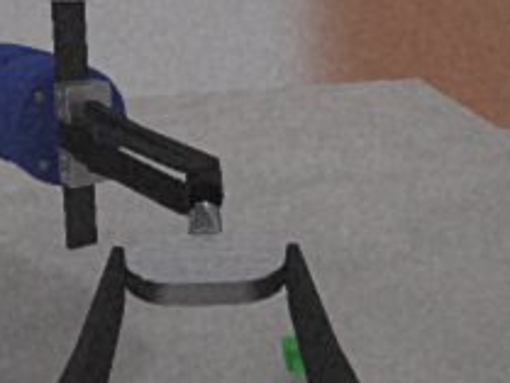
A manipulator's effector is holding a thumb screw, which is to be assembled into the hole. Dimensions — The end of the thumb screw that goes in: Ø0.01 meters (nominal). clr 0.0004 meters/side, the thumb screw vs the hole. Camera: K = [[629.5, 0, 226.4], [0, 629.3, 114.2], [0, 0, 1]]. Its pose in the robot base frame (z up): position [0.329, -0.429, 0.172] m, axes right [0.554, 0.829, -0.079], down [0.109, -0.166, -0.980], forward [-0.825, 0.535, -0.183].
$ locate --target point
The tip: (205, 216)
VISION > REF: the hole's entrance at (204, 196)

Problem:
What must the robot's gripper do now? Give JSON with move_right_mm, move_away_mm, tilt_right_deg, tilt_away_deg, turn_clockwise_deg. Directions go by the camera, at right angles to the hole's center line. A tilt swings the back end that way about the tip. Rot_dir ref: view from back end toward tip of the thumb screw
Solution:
{"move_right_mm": -0.3, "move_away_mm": 0.0, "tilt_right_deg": 0, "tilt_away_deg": 0, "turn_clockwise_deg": 0}
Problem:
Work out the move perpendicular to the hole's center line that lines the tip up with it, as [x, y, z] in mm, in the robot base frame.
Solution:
[-0.1, -0.2, 0.0]
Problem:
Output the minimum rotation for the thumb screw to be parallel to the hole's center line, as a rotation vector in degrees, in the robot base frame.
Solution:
[0, 0, 0]
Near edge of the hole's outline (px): (203, 181)
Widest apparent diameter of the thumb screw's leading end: 31 px
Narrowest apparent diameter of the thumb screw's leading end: 29 px
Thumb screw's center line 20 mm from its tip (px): (205, 242)
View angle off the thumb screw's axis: 21 degrees
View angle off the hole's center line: 19 degrees
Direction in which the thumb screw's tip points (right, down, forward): [-0.04, -0.21, 0.98]
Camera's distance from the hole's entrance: 21.5 cm
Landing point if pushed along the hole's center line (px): (204, 196)
